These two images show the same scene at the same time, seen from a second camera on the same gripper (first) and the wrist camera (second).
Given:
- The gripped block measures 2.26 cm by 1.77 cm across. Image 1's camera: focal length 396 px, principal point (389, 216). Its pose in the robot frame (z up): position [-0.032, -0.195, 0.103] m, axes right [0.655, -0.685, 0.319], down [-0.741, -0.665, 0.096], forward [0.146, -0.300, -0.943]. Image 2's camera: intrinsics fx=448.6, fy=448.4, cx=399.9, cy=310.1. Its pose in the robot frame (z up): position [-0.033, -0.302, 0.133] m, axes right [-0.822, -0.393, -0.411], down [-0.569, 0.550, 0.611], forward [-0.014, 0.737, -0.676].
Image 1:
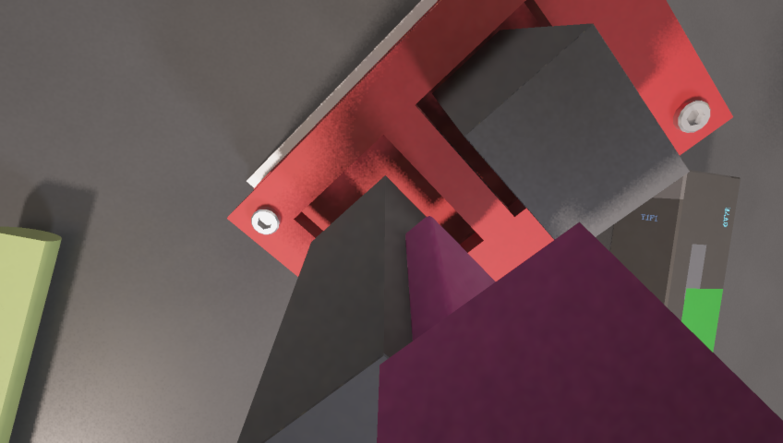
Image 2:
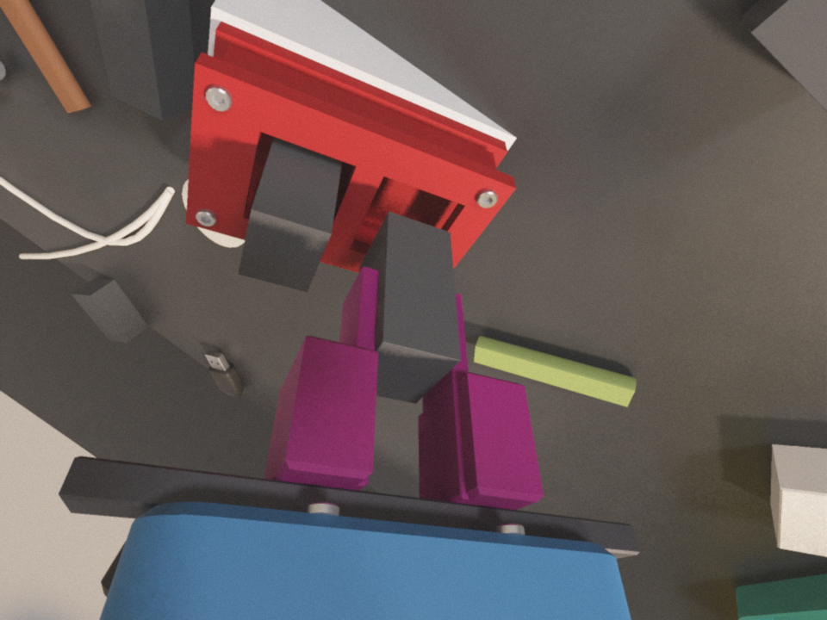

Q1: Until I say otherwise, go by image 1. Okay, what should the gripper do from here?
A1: It's lined up and straight, so slide it straight in.
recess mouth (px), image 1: (390, 229)
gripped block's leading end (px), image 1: (393, 252)
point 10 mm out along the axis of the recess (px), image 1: (390, 255)
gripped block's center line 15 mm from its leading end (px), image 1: (394, 305)
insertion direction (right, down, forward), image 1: [0.00, -0.41, 0.91]
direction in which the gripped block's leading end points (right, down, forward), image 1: [-0.01, -0.41, 0.91]
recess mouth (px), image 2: (404, 228)
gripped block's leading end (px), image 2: (402, 250)
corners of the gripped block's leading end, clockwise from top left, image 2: (388, 211), (450, 232), (414, 283), (359, 267)
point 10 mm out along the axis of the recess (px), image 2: (403, 253)
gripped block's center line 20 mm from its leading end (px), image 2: (402, 307)
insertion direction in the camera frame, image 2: [0.01, -0.80, 0.60]
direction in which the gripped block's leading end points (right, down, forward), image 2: [0.01, -0.79, 0.61]
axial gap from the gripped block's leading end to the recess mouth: 9 mm
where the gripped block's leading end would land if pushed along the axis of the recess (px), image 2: (403, 227)
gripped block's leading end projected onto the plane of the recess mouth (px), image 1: (392, 229)
